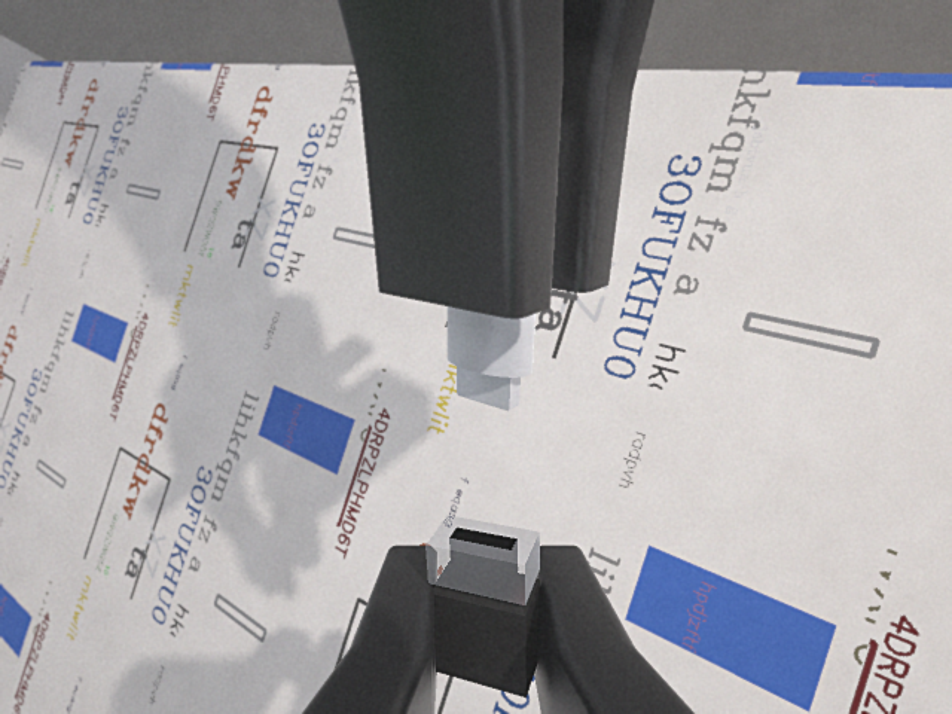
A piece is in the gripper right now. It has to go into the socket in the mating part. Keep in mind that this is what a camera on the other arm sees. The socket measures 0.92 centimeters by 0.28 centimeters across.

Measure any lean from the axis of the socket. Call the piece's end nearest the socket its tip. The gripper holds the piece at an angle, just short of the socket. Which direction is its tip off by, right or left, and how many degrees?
Left, 3 degrees
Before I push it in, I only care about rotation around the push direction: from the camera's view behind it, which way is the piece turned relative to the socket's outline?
Clockwise
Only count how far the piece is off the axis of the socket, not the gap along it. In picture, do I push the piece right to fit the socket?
No
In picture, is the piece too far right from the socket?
Yes
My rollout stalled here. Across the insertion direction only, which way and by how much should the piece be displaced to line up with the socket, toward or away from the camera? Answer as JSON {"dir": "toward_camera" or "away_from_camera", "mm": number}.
{"dir": "toward_camera", "mm": 4.4}
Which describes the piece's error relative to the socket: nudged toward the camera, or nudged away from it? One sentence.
It's nudged away from the camera.
